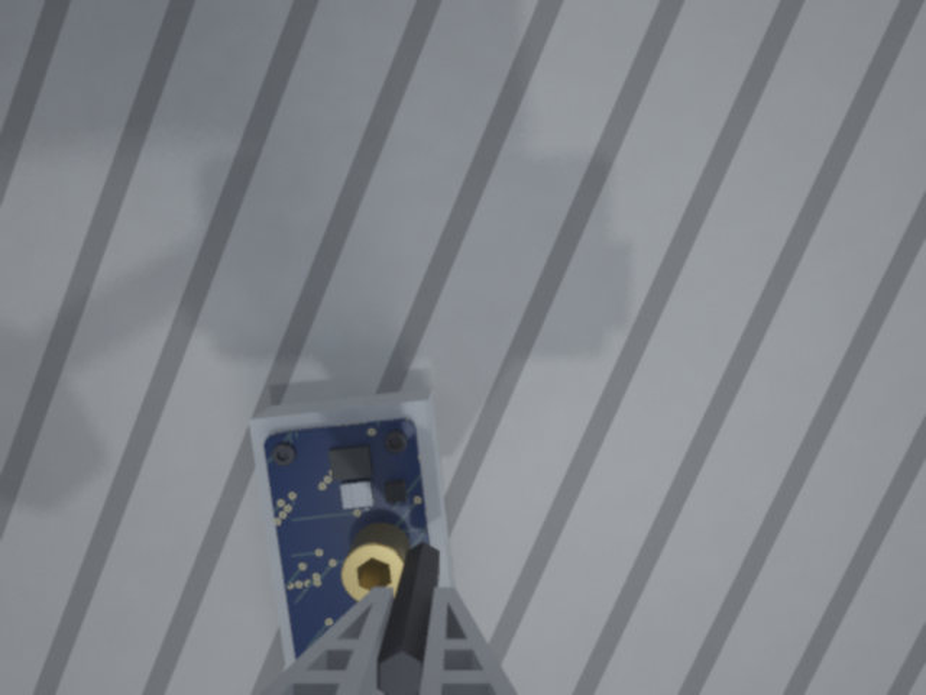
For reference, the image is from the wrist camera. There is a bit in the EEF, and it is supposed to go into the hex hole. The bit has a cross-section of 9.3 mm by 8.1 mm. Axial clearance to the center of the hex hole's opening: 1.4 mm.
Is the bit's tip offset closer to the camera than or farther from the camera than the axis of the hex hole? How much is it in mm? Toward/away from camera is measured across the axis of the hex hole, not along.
closer, 7.3 mm
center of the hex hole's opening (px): (374, 575)

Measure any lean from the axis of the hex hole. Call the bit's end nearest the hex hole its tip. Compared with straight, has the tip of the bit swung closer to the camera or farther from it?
farther

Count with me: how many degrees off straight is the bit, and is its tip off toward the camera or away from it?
5 degrees, away from the camera.
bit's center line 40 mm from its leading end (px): (405, 658)
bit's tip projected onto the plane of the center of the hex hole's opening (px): (423, 556)
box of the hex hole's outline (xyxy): [356, 557, 391, 592]

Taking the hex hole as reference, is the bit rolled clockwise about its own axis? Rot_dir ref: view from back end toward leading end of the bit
yes

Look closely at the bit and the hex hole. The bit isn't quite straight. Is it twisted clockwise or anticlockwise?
clockwise
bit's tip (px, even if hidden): (423, 559)

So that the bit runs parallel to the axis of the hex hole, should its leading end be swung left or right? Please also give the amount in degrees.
left, 2°

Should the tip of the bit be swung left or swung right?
It should be swung left.
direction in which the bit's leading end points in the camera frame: [0.00, 0.00, 1.00]
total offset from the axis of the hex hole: 13.3 mm
